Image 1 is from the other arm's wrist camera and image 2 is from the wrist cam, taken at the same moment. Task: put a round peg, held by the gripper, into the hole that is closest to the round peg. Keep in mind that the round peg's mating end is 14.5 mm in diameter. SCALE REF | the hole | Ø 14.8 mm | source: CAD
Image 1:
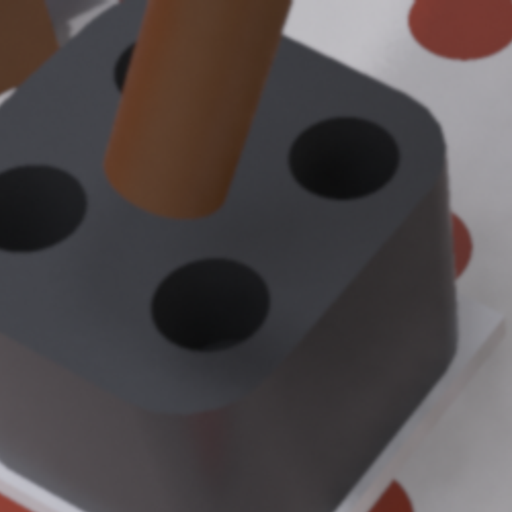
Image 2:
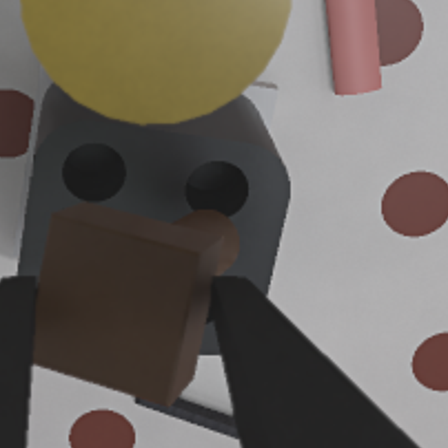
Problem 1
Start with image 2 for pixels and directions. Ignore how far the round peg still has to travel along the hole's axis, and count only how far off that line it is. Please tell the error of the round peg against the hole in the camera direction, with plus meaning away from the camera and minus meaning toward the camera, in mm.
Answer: +3.7 mm
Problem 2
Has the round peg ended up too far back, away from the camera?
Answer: Yes
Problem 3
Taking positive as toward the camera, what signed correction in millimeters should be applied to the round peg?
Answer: +3.7 mm
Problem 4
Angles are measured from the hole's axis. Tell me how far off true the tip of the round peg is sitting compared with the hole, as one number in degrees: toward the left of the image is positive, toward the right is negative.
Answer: -14°
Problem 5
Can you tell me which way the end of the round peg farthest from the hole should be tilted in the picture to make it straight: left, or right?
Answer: Right
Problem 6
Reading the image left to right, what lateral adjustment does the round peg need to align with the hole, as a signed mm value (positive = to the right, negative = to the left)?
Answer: +5.2 mm
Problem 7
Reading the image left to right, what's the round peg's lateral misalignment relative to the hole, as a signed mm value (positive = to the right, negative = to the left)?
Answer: -5.2 mm
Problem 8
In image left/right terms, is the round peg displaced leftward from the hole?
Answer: Yes
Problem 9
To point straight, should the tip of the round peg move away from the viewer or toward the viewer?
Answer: toward
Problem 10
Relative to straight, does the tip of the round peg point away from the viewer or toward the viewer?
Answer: away
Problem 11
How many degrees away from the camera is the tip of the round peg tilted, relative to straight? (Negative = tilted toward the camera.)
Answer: 21°
